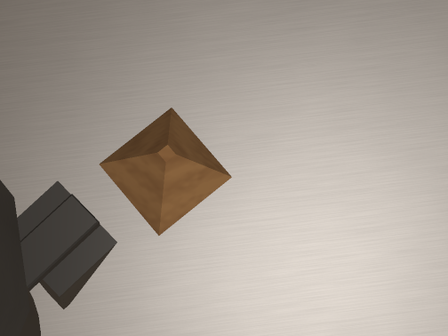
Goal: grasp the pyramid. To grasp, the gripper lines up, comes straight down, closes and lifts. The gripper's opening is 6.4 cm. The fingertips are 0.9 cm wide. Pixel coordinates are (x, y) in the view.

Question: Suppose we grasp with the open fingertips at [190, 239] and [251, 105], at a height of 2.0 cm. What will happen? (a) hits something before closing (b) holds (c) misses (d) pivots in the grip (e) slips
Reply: c
